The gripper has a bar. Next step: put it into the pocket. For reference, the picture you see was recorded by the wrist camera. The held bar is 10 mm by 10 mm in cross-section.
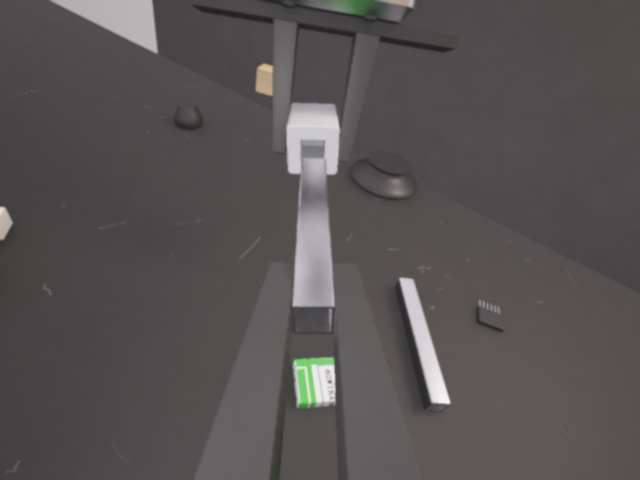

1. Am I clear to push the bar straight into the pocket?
Yes. It's lined up and straight, so push it straight in.
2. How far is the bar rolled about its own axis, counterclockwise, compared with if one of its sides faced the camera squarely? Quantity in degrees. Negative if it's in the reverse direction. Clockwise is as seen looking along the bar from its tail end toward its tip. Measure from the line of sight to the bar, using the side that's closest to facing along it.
-1
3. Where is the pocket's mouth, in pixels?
(312, 151)
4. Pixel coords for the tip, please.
(313, 169)
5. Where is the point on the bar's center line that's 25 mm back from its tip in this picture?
(313, 200)
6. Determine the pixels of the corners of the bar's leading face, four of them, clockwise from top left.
(301, 158), (325, 158), (325, 180), (301, 180)
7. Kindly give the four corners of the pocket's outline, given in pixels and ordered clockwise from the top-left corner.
(300, 139), (325, 139), (324, 162), (300, 162)
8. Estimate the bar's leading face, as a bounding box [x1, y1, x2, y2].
[301, 158, 325, 180]
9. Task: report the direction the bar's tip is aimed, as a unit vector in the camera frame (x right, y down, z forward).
[-0.01, -0.61, 0.79]
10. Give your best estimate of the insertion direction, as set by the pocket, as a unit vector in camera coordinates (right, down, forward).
[-0.01, -0.61, 0.79]
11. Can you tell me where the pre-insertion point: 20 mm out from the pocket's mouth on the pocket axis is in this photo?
(312, 171)
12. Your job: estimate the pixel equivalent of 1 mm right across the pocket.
2.2
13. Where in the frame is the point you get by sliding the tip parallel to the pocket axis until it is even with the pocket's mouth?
(313, 151)
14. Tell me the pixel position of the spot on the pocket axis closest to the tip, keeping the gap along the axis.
(312, 168)
